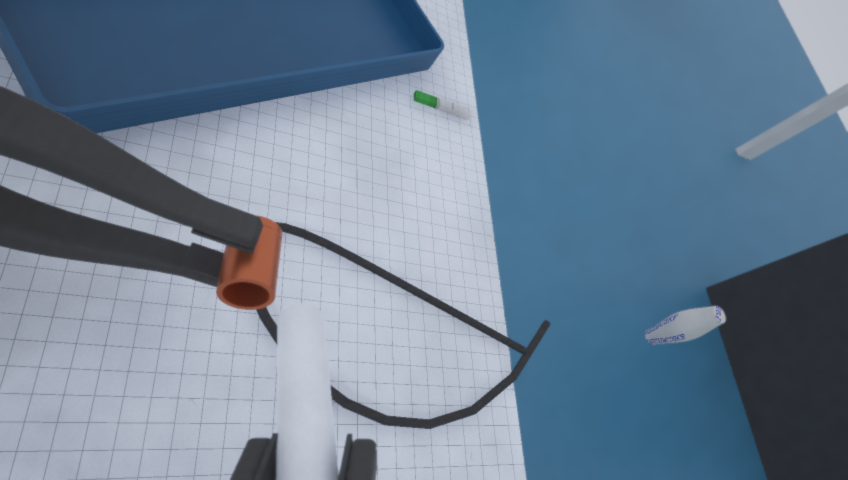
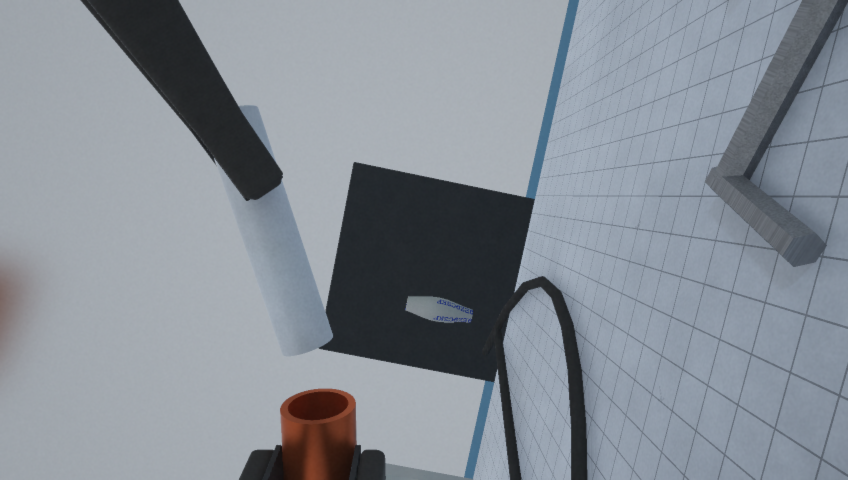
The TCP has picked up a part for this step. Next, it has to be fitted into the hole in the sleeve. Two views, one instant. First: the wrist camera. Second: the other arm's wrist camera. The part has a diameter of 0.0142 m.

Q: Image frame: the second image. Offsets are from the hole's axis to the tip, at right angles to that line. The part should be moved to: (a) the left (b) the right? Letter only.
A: b
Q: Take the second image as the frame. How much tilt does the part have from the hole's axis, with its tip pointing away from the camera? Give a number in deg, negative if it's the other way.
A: -4
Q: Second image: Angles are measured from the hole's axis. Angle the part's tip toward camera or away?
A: away
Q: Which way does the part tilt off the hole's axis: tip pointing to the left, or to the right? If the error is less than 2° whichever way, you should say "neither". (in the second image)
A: Right
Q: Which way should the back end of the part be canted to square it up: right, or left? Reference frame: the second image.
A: It should be canted right.
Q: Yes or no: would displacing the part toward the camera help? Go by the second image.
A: Yes
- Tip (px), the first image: [301, 320]
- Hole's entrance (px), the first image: [246, 294]
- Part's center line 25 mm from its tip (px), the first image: [303, 384]
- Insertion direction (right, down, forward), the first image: [-0.08, -0.78, 0.62]
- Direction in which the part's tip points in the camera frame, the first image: [-0.22, -0.59, 0.78]
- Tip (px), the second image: [307, 344]
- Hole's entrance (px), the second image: [318, 405]
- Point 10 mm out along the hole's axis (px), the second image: [316, 366]
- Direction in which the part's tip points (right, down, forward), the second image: [0.27, 0.95, 0.16]
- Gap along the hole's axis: 9.1 mm
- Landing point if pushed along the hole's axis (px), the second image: [309, 375]
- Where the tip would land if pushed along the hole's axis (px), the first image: [302, 295]
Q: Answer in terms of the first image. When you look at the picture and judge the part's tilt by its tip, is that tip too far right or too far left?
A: The tip is too far left.
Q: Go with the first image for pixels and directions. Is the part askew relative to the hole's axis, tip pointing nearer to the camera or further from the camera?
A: Further
